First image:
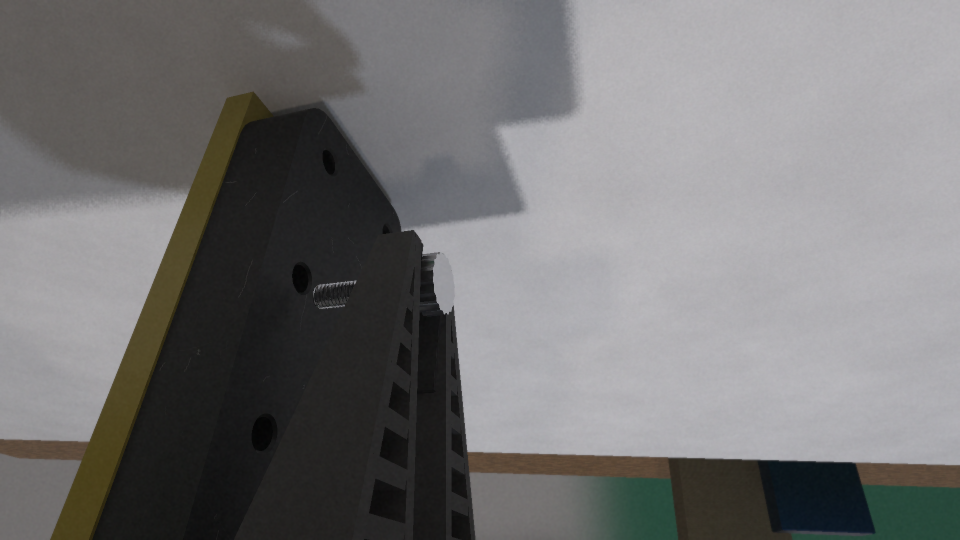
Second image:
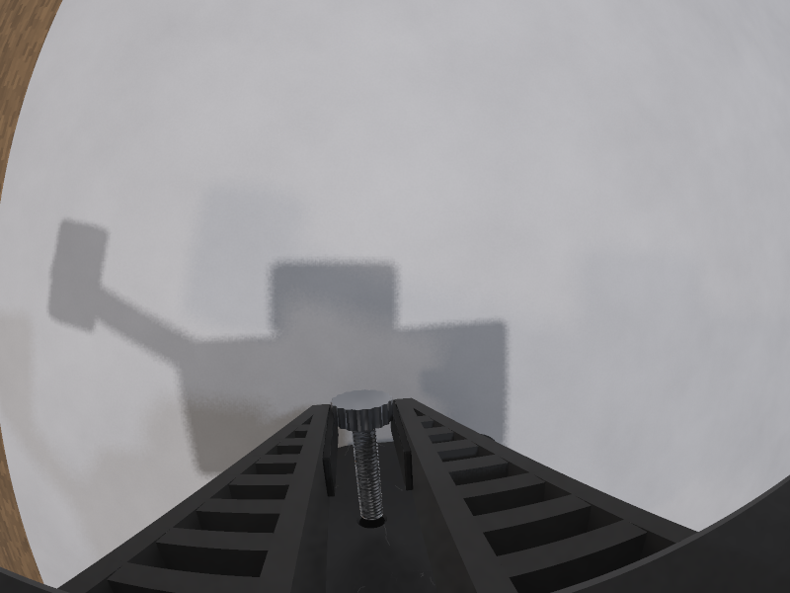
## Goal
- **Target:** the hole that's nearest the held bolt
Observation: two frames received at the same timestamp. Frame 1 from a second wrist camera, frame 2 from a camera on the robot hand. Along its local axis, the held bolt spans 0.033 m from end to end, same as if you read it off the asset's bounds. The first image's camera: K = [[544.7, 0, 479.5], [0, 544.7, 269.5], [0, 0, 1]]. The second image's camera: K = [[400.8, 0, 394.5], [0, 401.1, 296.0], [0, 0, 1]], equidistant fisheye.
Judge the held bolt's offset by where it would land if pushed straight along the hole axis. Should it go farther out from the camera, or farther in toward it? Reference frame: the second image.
Farther out from the camera, 5.8 mm.
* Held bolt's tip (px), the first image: [318, 296]
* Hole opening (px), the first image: [302, 278]
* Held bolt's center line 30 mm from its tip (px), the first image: [433, 284]
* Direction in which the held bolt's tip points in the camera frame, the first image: [-0.96, 0.11, 0.27]
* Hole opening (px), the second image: [371, 519]
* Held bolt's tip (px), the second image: [372, 514]
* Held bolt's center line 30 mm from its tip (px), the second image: [362, 410]
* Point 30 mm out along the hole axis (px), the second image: [362, 423]
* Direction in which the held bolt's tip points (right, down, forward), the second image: [0.06, 1.00, 0.08]
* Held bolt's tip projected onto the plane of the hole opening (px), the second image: [373, 531]
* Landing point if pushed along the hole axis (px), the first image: [297, 299]
